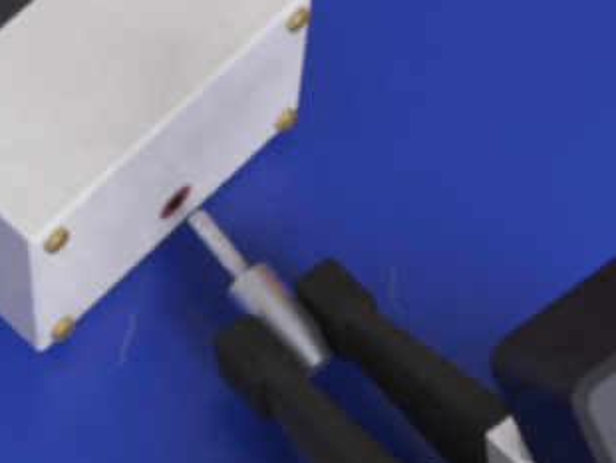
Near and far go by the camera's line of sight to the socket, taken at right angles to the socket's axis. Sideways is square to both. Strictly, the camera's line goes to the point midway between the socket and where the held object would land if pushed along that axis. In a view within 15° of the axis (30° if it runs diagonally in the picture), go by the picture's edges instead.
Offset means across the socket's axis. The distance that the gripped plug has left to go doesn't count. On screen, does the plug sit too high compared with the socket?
Yes
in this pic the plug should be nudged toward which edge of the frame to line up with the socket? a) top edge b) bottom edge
b
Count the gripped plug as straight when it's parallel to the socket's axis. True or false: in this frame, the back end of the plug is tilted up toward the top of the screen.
False
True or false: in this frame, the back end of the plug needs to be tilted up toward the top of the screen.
True
